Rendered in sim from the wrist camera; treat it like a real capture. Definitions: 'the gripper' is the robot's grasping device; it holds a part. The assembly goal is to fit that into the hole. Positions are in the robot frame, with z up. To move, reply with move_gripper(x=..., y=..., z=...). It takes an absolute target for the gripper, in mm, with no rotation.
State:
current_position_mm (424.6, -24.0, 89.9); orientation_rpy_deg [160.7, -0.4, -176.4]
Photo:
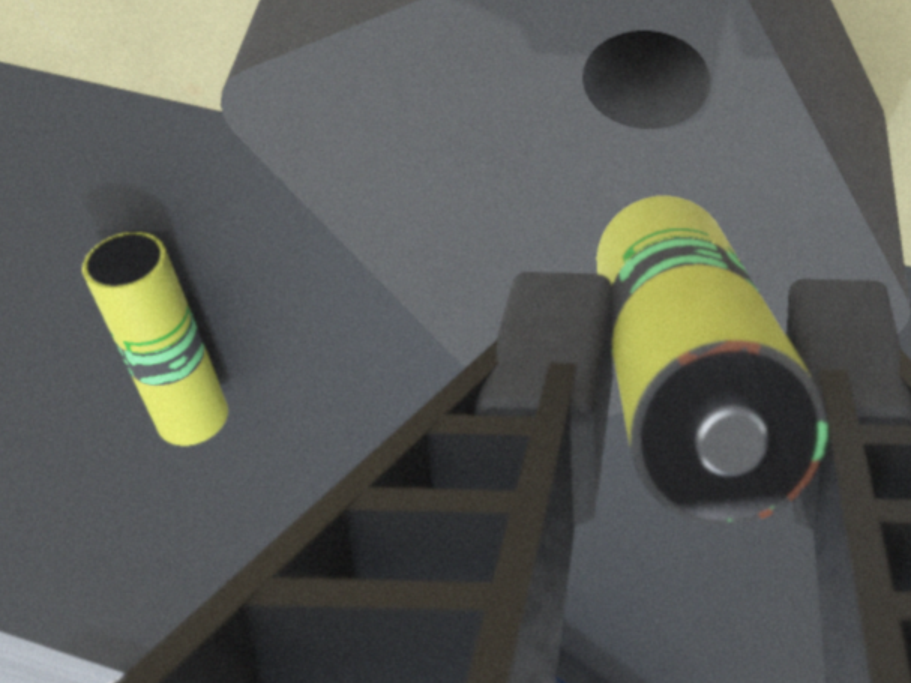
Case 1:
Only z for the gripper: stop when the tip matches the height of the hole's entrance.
move_gripper(x=424.6, y=-24.0, z=61.8)
